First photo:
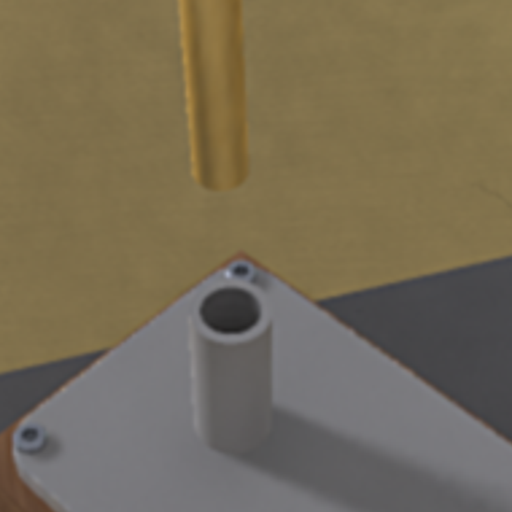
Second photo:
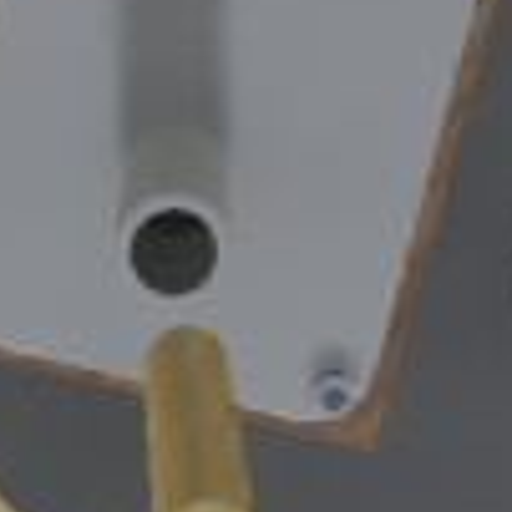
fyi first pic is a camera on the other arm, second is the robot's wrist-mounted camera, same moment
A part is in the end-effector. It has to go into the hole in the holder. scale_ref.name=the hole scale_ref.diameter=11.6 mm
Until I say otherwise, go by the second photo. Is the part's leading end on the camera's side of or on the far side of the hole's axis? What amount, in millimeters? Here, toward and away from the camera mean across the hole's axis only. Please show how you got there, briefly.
The second photo: leading end at (185, 363), hole at (173, 252)
The first photo: leading end at (221, 174), hole at (230, 310)
Let g be the gap along the axis, d the offset away from the second photo's camera, and s the offset to the right in the second photo
s ≈ 1.5 mm
In the second photo it looks 12.1 mm out along the axis: 0.32 g + 0.95 d - 0.01 s = 12.1
In the first photo it looks 22.9 mm out along the axis: 0.65 g + 0.39 d - 0.66 s = 22.9
Solving: g = 36.5 mm, d = 0.5 mm
Answer: 0.5 mm to the far side

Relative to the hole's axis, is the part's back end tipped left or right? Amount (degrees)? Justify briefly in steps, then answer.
Leading end at (185, 363)
30 mm back along its center line: (199, 482)
If it were straight, that would be at (185, 481)
The difference has a component of 13.9 px right
At about 10.13 px/mm, that's 13.9 / 10.13 = 1.4 mm
Its back end leans asin(1.4 / 30) = 3° that way, so its leading end points left
Answer: 3° right

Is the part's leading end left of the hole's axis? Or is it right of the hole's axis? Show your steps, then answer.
Leading end at (185, 363), hole at (173, 252)
Gap along the axis ≈ 36.6 mm
Pushed straight in, it lands at (184, 255)
Its miss has a component of 11.2 px right
Scale that way ≈ 7.58 px/mm
Offset = 11.2 / 7.58 = 1.5 mm
Answer: Right

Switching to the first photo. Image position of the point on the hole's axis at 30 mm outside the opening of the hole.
(228, 197)

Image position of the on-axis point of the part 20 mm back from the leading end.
(215, 88)

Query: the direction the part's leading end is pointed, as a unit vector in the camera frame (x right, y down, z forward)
[0.07, 0.69, 0.73]

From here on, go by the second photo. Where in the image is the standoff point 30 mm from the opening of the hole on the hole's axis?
(172, 337)

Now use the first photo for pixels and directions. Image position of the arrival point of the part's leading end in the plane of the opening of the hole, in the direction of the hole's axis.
(224, 314)
